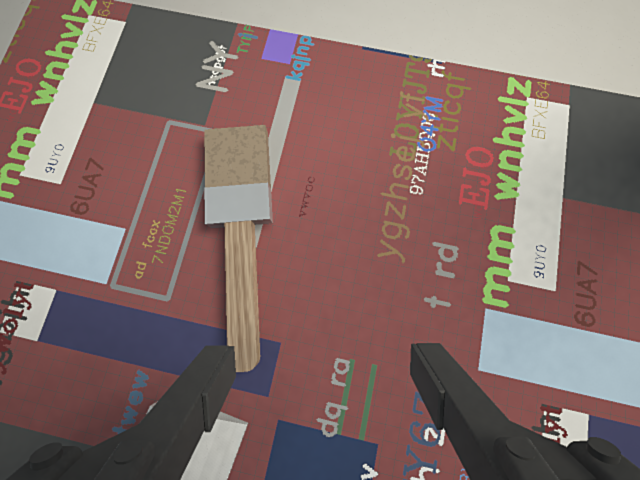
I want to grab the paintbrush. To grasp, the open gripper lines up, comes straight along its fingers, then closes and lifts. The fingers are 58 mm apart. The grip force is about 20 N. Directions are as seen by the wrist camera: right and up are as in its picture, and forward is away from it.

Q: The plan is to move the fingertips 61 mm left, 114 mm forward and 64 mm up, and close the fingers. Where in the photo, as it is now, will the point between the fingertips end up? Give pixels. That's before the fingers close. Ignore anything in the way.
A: (234, 205)

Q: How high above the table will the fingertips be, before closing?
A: 8 mm

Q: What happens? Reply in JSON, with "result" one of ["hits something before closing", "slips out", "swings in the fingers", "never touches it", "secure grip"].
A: {"result": "secure grip"}
